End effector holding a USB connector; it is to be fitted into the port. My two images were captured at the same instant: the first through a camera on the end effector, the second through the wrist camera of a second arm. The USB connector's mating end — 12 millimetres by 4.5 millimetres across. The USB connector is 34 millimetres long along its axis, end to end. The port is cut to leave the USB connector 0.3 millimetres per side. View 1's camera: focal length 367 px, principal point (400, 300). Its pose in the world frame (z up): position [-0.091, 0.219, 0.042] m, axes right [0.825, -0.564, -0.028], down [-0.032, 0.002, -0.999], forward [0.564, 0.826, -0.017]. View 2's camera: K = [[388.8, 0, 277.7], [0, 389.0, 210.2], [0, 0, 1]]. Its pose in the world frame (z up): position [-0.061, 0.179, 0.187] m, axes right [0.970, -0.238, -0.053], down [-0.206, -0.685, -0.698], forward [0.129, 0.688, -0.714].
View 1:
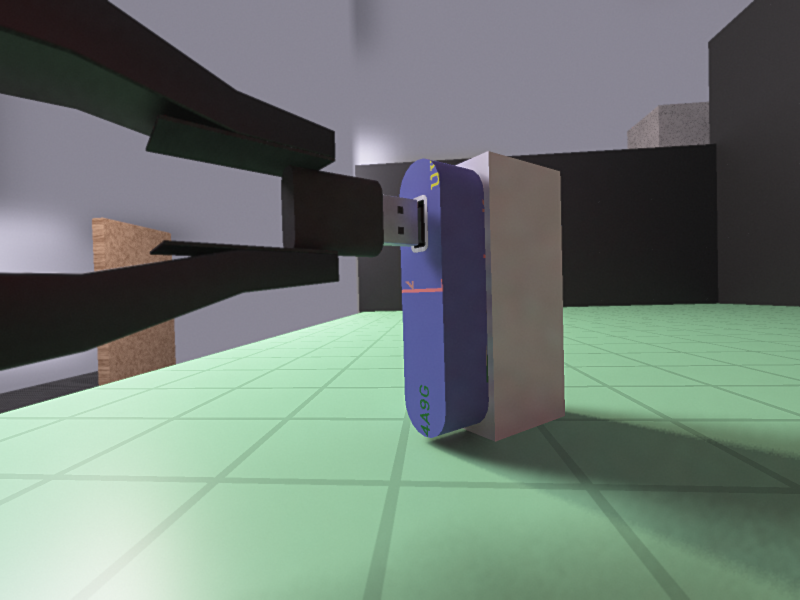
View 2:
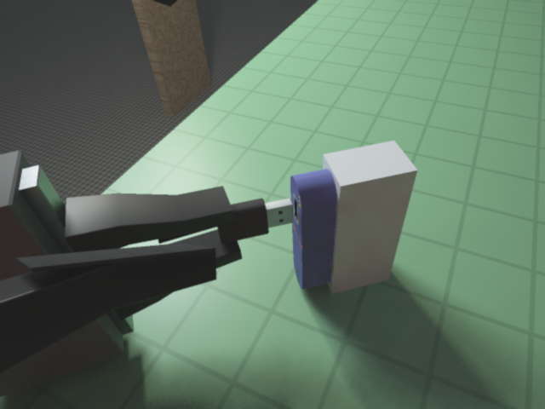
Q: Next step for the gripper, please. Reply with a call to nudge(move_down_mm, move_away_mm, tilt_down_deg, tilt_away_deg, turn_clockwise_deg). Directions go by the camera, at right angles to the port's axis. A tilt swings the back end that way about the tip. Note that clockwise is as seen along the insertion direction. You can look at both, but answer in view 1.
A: nudge(0.0, 0.1, 0, 0, 0)
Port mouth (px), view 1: (419, 224)
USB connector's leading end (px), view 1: (413, 223)
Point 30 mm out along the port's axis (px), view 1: (314, 213)
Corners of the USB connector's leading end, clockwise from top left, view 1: (407, 203), (417, 199), (418, 244), (409, 246)
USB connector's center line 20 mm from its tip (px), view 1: (346, 216)
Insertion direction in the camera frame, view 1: [0.83, -0.03, 0.56]
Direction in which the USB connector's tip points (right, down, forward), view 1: [0.83, -0.03, 0.56]
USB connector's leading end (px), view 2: (291, 210)
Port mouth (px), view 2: (295, 209)
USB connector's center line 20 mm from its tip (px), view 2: (248, 219)
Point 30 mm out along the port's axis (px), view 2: (230, 223)
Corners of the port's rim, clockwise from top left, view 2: (294, 195), (297, 203), (297, 223), (294, 215)
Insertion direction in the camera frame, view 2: [0.97, -0.21, 0.13]
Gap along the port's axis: 0.20 cm
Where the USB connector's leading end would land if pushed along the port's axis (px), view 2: (295, 209)
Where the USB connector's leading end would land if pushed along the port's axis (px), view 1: (419, 224)
